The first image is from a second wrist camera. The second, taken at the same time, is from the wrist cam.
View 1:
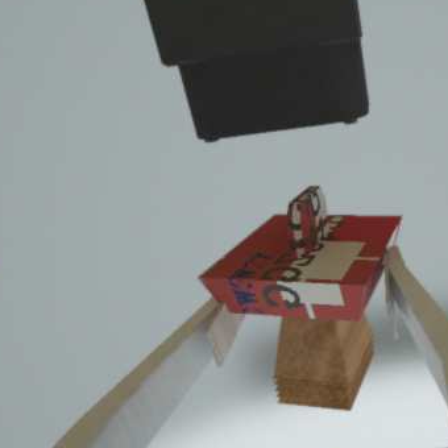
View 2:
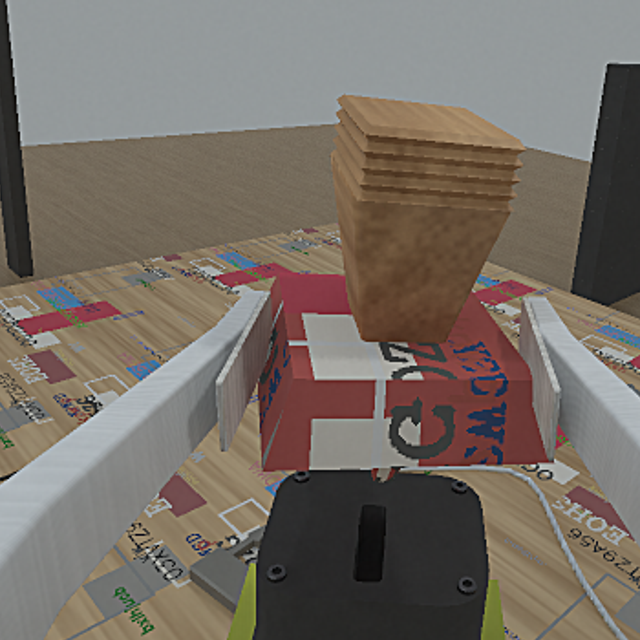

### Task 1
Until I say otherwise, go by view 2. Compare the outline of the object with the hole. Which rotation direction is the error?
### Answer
Counterclockwise
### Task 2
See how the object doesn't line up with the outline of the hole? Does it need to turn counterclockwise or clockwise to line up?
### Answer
clockwise
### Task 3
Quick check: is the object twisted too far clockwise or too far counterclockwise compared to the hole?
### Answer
counterclockwise
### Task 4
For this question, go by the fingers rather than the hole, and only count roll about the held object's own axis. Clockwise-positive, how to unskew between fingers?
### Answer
+14°
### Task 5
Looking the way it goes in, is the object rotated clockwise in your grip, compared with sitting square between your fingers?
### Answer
No
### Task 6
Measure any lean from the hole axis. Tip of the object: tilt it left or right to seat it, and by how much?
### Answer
Right by 3°
